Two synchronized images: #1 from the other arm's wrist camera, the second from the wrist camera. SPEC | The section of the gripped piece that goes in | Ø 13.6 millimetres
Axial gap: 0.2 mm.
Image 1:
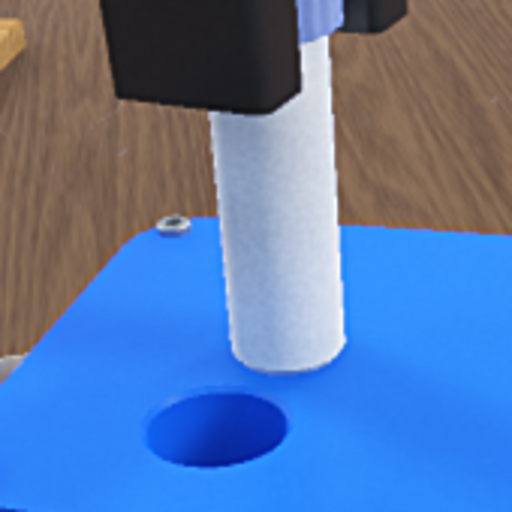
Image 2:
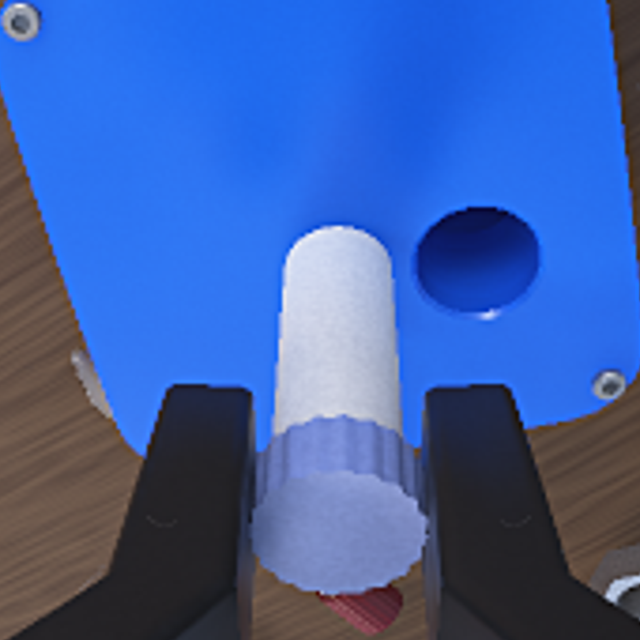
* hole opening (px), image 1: (216, 424)
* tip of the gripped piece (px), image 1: (288, 349)
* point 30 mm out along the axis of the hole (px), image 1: (191, 178)
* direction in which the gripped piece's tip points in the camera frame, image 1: [0.10, 0.86, 0.50]
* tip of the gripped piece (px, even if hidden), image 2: (338, 268)
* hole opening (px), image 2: (478, 264)
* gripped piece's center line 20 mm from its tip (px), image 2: (338, 360)
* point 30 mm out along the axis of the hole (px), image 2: (505, 409)
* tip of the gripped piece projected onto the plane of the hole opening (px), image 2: (338, 267)
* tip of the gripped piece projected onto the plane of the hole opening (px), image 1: (288, 350)

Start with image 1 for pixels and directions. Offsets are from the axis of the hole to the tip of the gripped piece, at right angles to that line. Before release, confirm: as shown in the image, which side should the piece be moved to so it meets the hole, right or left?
Left

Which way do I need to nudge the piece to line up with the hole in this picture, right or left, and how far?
Left, 9.2 mm

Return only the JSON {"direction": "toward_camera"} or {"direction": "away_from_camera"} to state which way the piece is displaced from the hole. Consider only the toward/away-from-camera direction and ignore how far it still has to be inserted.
{"direction": "away_from_camera"}
